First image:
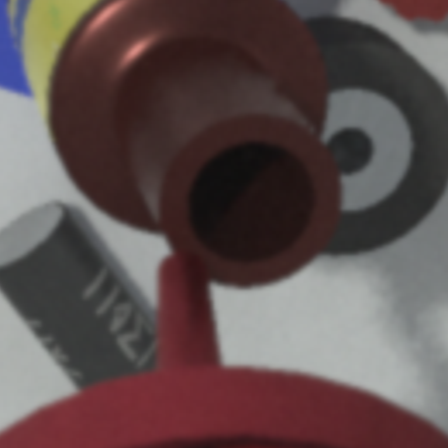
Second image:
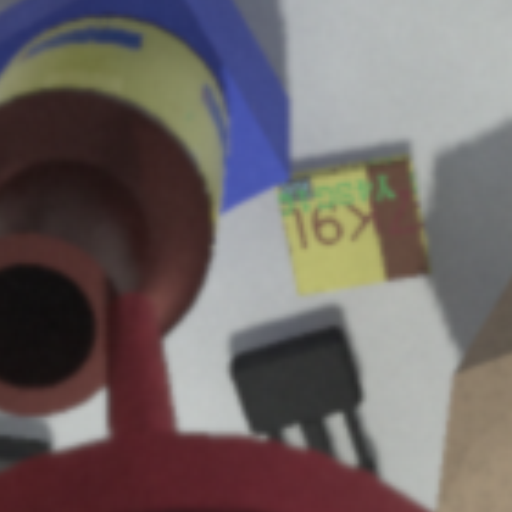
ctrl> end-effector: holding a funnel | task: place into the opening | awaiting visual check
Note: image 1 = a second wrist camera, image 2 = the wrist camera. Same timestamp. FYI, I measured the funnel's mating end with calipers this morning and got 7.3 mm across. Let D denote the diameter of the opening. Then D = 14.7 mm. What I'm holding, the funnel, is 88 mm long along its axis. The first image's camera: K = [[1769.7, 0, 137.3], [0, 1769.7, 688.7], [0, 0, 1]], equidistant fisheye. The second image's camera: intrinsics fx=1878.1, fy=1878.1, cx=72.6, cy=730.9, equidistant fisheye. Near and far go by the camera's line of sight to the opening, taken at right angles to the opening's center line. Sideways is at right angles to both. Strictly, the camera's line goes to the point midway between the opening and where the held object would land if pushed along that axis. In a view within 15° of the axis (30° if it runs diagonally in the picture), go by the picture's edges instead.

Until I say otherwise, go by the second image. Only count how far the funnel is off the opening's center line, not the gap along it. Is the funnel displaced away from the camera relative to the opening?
No

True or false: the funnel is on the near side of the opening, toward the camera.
True

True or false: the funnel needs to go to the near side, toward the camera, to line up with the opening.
False

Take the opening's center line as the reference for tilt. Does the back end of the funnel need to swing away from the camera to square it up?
No

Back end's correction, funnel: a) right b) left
b

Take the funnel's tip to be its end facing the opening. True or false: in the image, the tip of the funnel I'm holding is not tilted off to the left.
False

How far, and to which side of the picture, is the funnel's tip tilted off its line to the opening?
8° to the left

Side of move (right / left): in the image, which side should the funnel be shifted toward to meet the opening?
Left

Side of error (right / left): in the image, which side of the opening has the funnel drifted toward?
Right

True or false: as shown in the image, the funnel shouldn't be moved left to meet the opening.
False
